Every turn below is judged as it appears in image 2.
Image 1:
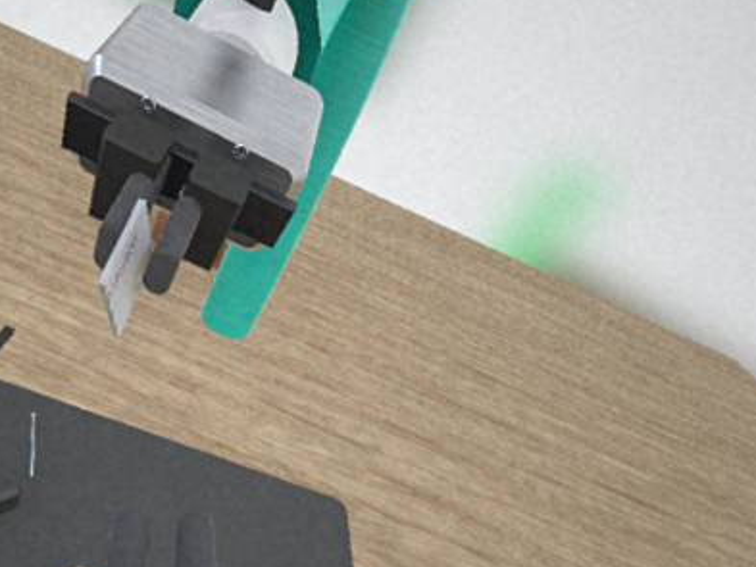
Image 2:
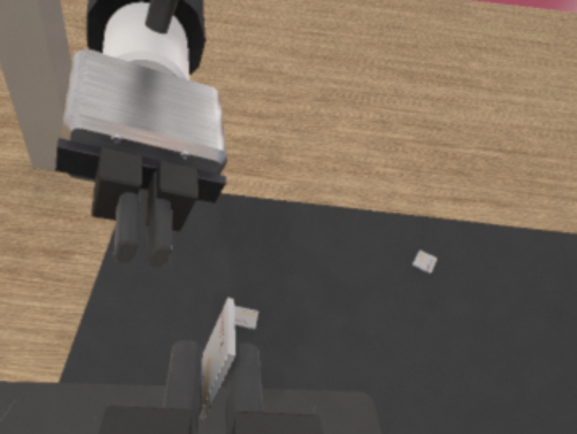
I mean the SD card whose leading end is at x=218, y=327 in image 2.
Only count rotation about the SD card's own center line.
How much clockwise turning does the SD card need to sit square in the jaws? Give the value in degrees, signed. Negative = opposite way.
-19
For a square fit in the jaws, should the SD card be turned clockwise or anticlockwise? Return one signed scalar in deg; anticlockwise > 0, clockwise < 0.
19
